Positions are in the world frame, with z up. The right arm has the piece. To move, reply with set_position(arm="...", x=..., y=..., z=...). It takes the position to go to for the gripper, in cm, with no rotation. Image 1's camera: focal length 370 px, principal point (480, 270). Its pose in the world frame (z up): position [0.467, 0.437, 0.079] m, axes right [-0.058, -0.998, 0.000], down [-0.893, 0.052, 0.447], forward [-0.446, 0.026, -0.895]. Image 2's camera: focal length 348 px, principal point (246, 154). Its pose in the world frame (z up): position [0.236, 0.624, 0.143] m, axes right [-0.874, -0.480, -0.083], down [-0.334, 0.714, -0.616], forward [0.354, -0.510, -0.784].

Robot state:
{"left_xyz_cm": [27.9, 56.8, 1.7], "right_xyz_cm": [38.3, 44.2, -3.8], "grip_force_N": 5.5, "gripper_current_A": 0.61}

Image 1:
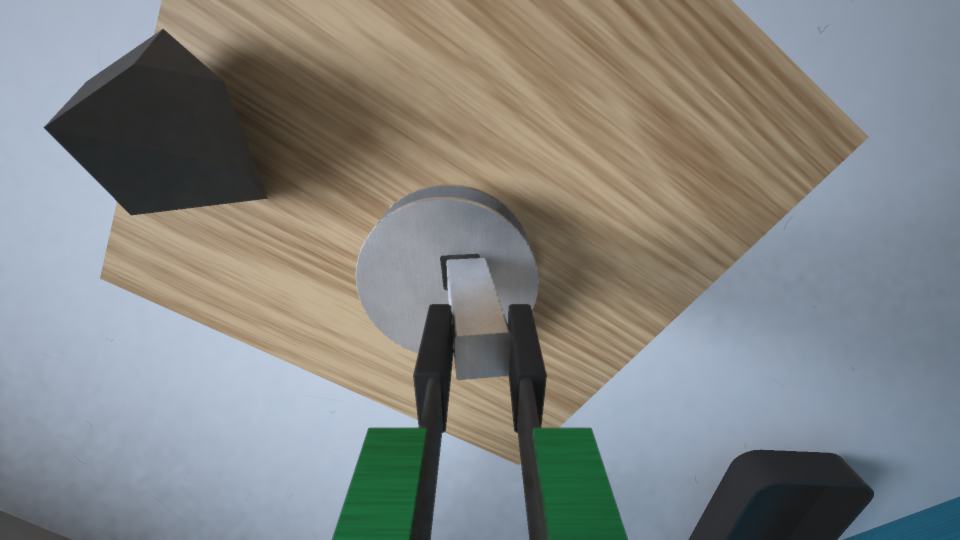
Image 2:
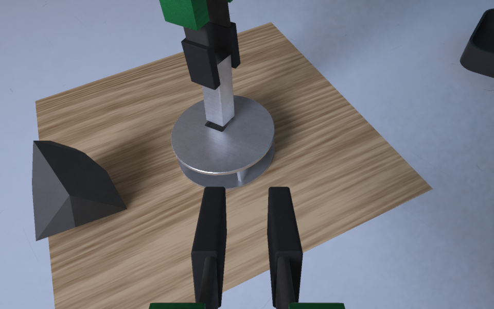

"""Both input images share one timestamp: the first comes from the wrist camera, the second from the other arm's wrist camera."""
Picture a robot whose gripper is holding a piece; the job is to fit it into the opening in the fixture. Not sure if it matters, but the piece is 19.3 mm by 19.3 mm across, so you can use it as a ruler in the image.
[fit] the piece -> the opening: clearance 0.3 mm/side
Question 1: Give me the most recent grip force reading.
5.5 N
